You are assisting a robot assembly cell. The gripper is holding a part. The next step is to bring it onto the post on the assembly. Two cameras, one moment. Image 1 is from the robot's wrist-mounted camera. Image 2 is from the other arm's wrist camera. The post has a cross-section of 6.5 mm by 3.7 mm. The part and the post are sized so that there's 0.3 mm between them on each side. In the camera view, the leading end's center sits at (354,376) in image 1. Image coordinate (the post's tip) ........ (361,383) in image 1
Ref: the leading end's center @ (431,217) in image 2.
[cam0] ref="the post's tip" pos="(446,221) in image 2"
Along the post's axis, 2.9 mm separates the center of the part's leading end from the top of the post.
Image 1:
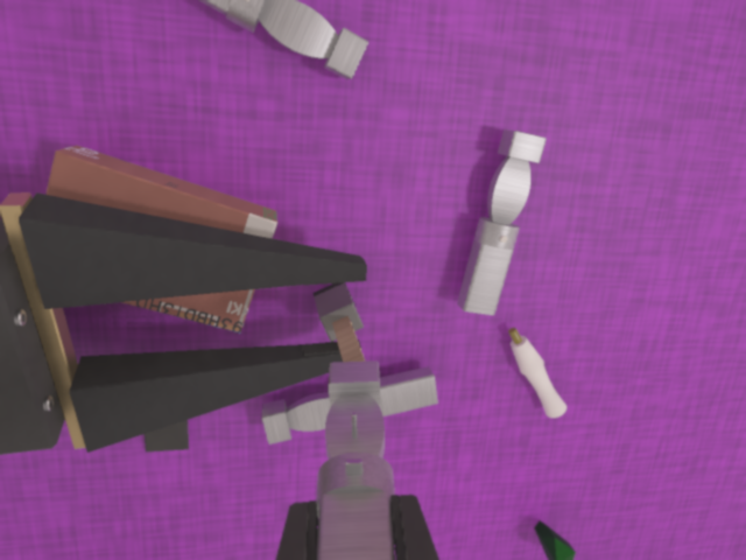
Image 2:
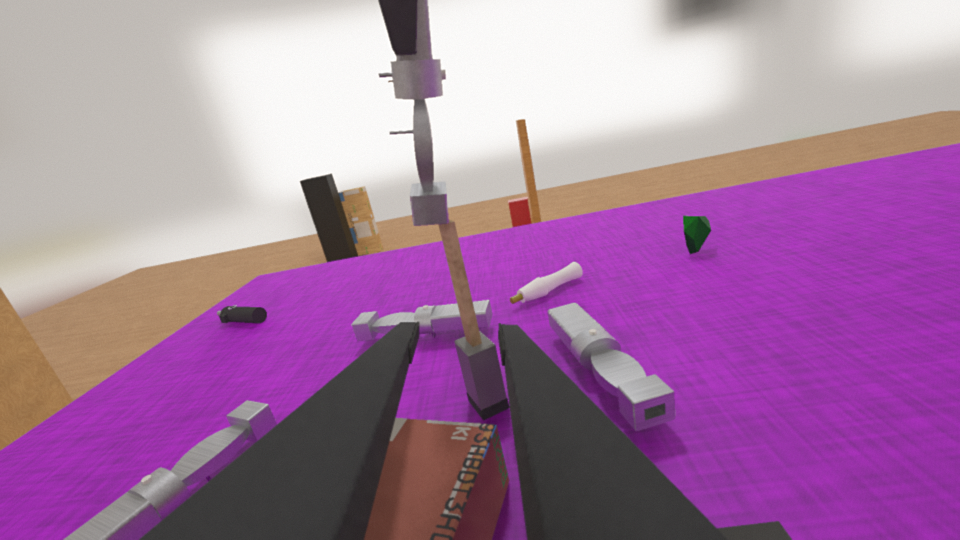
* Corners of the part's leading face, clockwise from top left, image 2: (414,211), (447,209), (449,224), (413,226)
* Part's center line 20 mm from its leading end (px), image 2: (425,155)
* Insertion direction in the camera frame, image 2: [0.20, 0.92, 0.33]
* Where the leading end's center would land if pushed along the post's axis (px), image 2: (433,225)
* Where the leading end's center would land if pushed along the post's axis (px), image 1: (353,372)
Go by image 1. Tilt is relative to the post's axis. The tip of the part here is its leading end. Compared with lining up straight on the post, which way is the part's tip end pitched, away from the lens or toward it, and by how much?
Toward the lens, 6°
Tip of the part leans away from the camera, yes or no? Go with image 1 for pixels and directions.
No
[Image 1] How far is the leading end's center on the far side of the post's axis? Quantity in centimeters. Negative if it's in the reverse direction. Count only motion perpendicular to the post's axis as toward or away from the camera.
-0.47
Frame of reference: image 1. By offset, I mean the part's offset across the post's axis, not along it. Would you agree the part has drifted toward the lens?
Yes
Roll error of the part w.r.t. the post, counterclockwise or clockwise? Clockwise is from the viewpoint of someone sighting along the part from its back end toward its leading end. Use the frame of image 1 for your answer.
Clockwise
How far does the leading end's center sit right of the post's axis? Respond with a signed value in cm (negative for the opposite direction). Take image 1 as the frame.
-0.13
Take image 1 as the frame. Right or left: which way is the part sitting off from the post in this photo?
left
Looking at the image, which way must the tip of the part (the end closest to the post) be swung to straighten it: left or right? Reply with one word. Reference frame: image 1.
left
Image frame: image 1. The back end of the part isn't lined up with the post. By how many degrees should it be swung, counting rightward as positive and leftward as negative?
+10°
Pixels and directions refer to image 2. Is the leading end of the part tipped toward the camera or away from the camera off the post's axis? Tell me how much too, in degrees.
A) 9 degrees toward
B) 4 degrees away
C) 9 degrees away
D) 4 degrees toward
C
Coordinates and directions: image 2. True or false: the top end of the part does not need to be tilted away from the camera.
False
